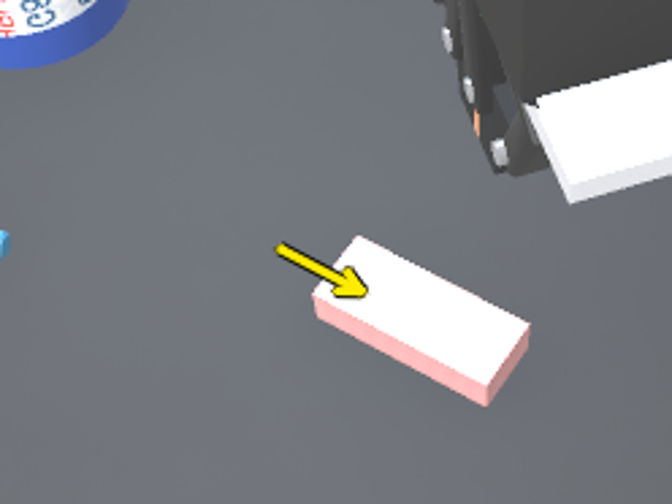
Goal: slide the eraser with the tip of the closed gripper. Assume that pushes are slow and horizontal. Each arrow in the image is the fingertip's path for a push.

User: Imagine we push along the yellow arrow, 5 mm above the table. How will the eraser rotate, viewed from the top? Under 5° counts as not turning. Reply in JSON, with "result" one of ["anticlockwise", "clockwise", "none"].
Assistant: {"result": "none"}

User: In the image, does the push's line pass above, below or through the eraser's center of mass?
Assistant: Through it

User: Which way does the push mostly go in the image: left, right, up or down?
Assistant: right

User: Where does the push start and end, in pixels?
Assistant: From (280, 249) to (361, 291)
